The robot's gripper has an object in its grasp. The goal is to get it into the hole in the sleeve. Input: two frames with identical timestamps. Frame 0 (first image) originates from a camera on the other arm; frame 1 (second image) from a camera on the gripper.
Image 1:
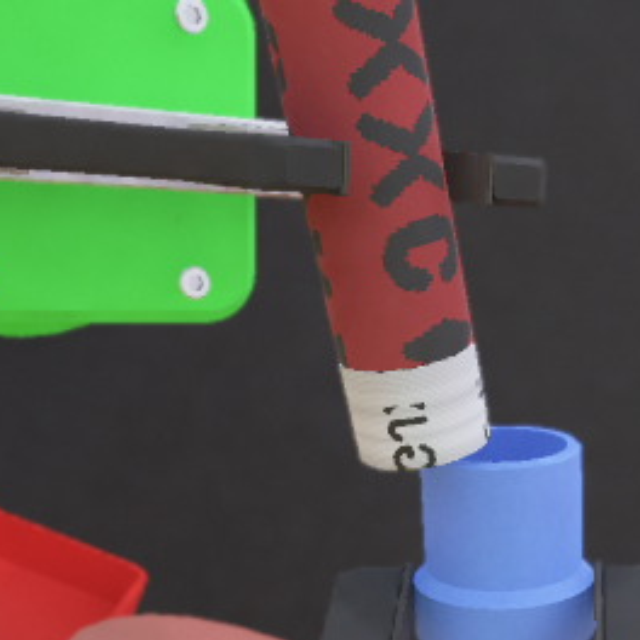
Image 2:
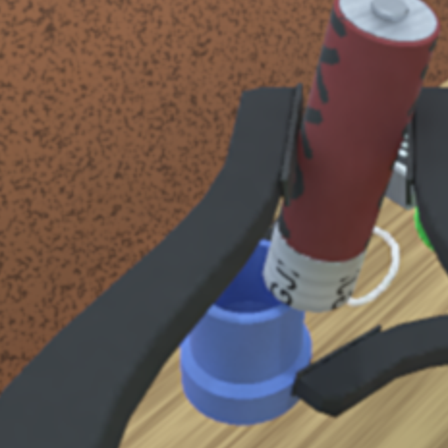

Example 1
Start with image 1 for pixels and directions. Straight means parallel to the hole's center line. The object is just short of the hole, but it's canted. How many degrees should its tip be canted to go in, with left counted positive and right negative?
+7.7°
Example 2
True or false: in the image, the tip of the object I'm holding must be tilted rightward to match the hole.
False
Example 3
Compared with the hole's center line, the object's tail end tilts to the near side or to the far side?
Near side
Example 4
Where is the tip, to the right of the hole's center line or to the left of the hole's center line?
Left
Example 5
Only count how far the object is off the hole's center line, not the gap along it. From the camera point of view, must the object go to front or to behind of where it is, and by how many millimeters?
To behind, 4.7 mm
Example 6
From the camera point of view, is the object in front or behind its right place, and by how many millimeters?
In front, 4.7 mm
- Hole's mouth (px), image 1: (500,444)
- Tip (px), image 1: (425,447)
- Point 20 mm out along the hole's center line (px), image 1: (495,264)
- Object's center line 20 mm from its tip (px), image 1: (389,265)
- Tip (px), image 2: (309,279)
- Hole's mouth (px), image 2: (248,277)
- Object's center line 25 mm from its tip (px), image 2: (345,157)
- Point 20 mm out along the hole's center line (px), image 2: (249,178)
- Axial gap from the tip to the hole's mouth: 1.1 mm
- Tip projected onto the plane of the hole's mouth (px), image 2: (309,284)
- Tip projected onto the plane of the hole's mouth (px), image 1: (426,457)
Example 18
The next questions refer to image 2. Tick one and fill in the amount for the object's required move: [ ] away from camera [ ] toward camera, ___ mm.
Away from camera, 1.4 mm
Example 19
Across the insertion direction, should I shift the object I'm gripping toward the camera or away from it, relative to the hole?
I should shift it away from the camera.
